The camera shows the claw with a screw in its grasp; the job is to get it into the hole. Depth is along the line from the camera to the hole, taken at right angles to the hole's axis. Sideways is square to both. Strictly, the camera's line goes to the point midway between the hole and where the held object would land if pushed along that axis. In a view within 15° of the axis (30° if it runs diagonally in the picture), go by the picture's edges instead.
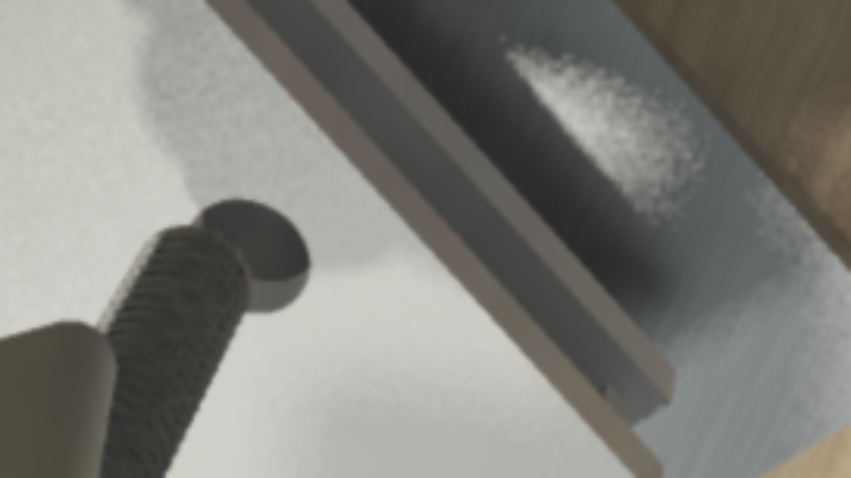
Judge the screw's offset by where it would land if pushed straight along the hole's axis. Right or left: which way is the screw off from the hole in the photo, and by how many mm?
Left, 3.0 mm
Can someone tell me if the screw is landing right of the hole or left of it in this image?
It's landing left of it.
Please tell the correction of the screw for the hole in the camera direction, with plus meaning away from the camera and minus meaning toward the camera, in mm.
+3.9 mm
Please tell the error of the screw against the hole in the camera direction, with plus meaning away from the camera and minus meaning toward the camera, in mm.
-3.9 mm
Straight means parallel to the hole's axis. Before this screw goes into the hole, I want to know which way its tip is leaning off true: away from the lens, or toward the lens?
Toward the lens
